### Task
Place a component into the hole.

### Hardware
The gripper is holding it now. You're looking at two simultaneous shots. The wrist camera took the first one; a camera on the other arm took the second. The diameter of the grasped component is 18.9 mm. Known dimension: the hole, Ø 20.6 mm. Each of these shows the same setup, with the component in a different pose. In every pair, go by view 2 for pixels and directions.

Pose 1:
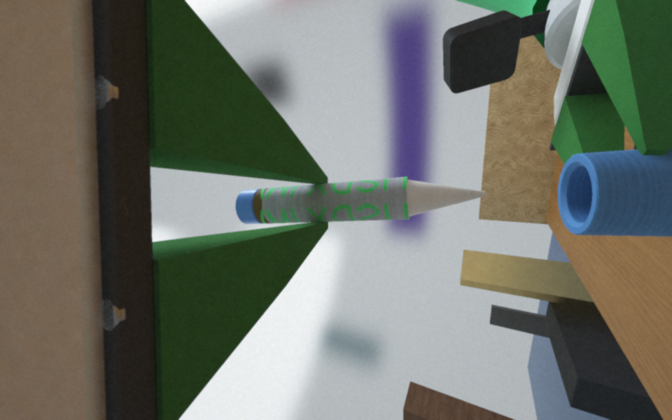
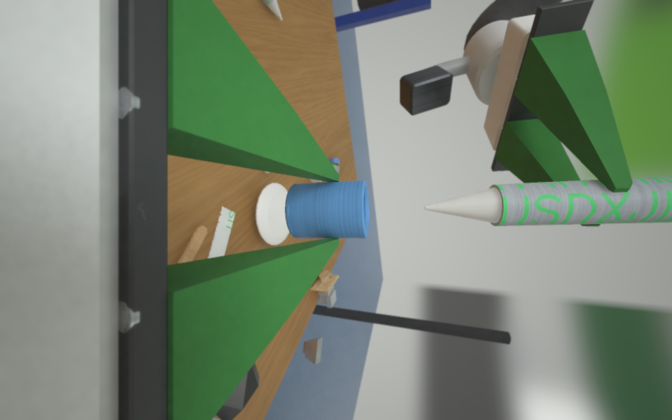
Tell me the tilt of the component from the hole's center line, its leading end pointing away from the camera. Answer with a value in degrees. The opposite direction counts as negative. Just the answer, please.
-3
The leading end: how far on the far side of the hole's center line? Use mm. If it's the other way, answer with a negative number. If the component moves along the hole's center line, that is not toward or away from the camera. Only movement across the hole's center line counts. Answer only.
-2
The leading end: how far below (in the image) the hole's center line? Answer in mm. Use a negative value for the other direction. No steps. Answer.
0
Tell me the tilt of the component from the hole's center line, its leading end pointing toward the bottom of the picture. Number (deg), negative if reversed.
+1
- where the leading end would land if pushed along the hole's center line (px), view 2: (366, 209)

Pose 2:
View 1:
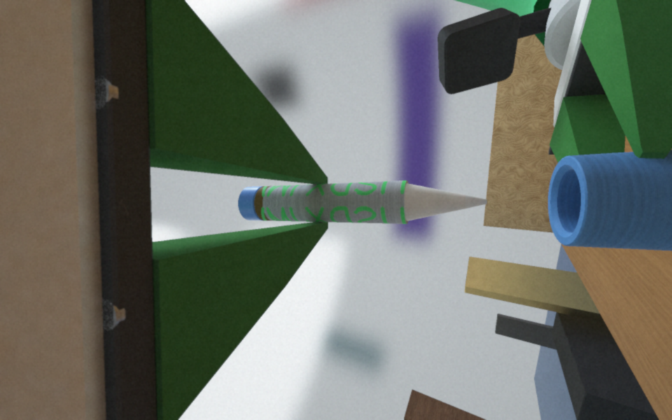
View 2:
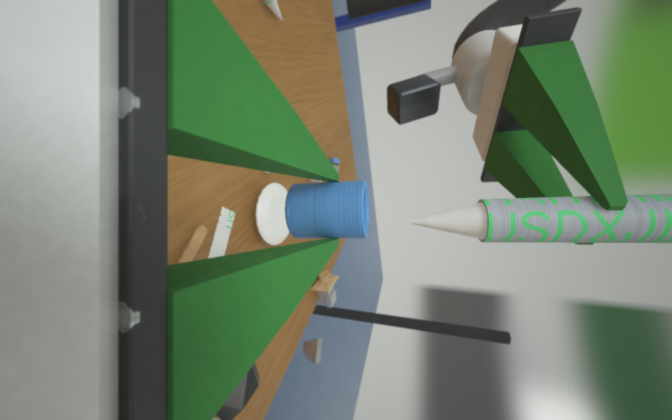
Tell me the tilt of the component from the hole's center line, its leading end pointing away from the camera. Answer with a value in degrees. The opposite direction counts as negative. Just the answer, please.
0
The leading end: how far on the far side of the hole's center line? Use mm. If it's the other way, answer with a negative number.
-6
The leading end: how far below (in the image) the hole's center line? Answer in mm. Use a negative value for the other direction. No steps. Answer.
+6
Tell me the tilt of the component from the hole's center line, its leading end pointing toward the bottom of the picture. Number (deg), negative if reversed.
0
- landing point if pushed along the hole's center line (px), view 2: (365, 222)

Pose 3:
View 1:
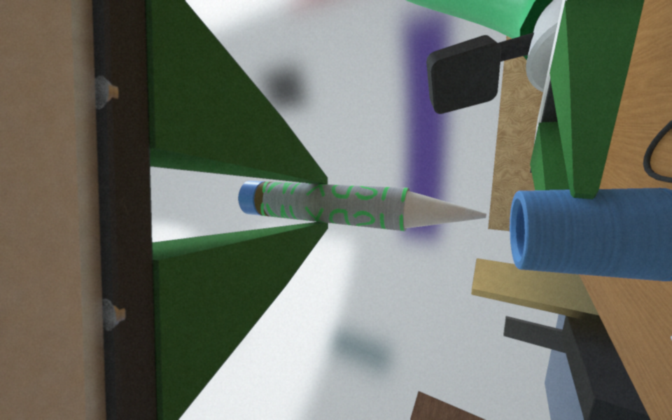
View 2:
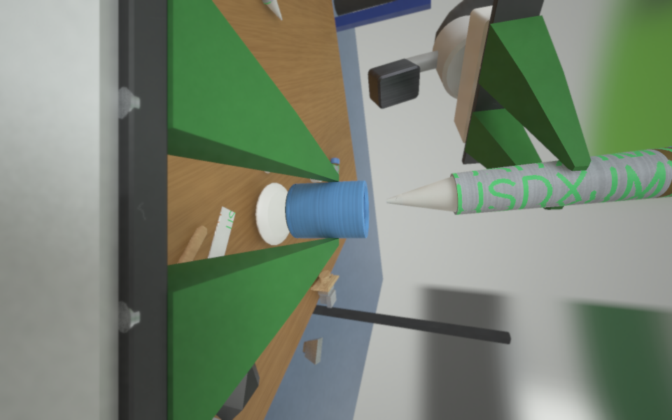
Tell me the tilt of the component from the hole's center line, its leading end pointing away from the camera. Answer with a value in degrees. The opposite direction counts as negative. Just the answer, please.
+2
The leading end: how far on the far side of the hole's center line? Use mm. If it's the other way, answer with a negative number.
-4
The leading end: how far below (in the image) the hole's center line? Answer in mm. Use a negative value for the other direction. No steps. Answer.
-4
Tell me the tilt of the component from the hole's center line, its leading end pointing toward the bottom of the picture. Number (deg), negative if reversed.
+4
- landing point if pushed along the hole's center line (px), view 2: (365, 201)
